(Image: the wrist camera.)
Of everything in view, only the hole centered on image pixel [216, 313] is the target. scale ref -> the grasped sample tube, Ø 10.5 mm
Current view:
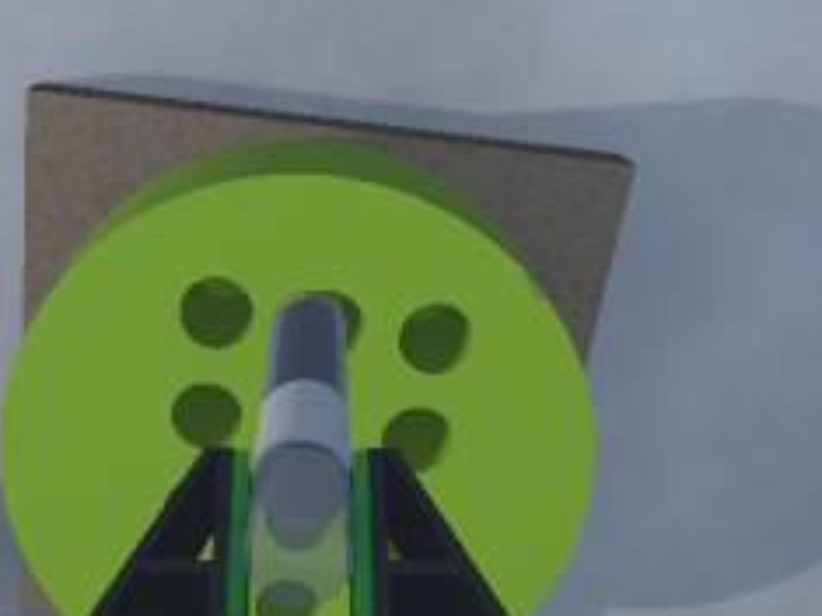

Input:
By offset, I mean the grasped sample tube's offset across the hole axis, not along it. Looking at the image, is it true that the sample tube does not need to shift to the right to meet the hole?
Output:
Yes
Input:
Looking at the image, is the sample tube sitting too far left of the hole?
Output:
No
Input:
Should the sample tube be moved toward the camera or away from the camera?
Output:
away from the camera
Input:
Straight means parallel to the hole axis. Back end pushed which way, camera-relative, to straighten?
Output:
Toward the camera.
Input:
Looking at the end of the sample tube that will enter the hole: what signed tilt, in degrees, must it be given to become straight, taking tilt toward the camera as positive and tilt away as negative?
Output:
-3°
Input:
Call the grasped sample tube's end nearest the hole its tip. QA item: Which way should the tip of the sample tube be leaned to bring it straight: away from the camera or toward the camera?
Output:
The tip should be leaned 3° away from the camera.
